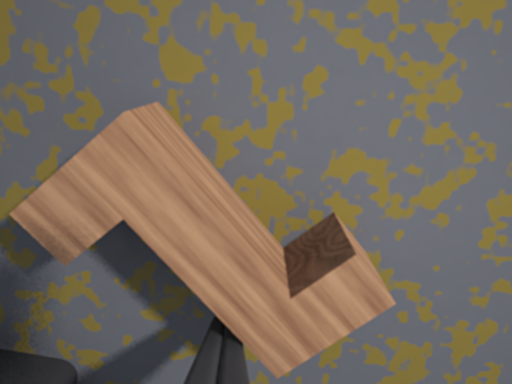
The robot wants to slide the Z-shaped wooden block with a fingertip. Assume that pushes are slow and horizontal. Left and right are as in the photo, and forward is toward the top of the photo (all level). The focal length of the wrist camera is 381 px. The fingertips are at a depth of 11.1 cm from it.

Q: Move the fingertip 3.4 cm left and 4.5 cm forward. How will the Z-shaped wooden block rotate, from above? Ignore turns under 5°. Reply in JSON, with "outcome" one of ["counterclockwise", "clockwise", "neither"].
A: {"outcome": "clockwise"}
